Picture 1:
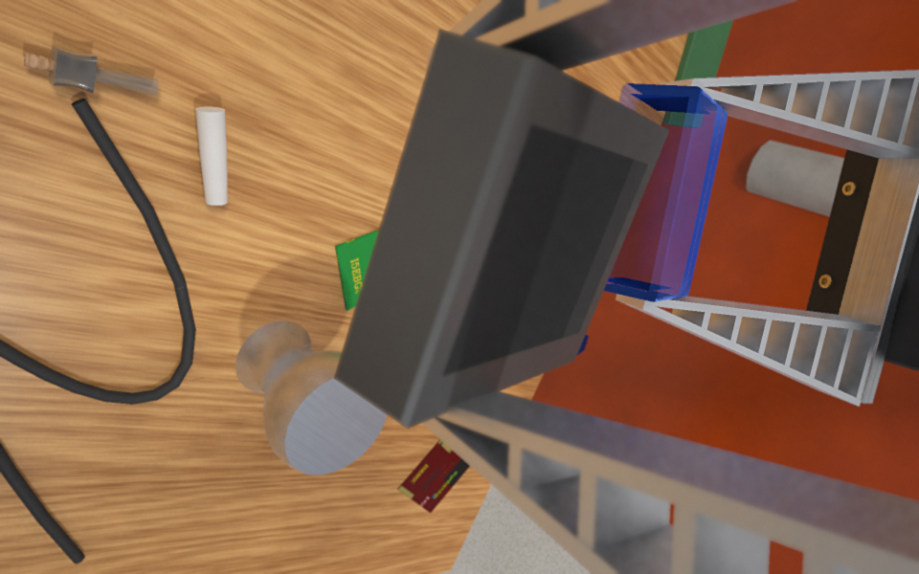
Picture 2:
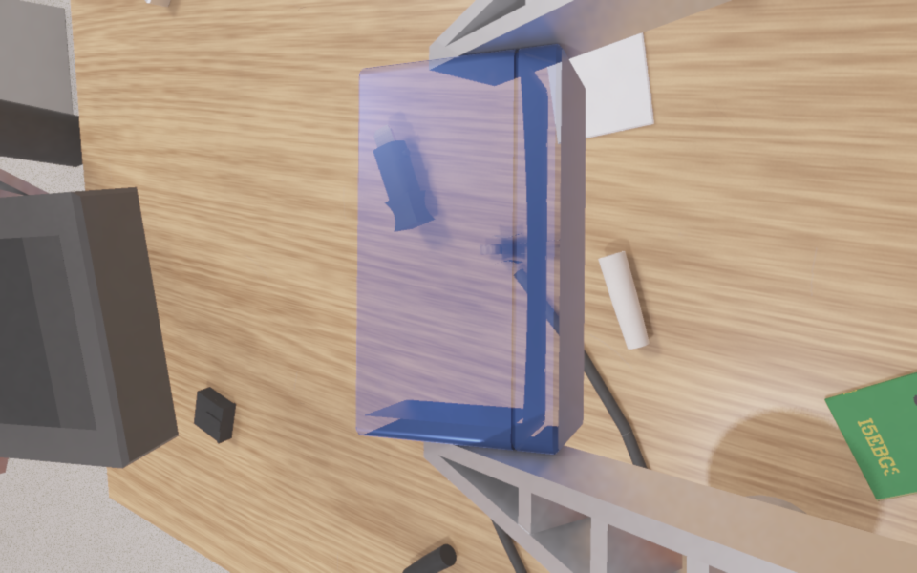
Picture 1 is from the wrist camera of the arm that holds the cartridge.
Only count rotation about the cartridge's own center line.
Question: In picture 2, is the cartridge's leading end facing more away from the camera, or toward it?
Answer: Toward

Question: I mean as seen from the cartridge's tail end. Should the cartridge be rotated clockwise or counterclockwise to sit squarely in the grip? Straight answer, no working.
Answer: Counterclockwise
